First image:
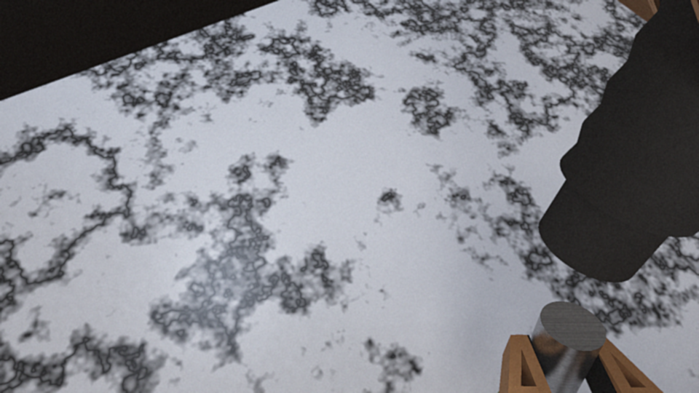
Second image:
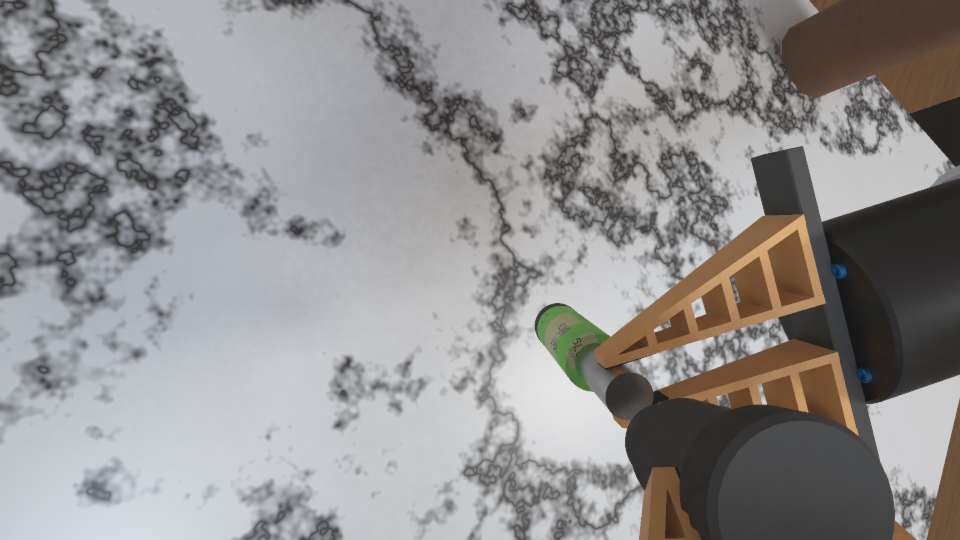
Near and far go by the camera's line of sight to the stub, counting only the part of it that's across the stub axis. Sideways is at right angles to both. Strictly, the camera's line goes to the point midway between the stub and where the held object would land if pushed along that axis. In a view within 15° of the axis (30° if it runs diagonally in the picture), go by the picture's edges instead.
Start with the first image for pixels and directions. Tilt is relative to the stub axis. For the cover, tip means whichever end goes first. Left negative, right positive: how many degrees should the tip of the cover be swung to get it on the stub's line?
10°
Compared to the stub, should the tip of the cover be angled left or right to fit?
Right.
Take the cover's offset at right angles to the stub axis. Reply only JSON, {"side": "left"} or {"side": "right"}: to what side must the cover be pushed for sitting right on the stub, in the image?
{"side": "right"}
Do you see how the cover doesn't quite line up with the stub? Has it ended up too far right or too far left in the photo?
It's ended up too far left.
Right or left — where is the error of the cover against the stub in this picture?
Left
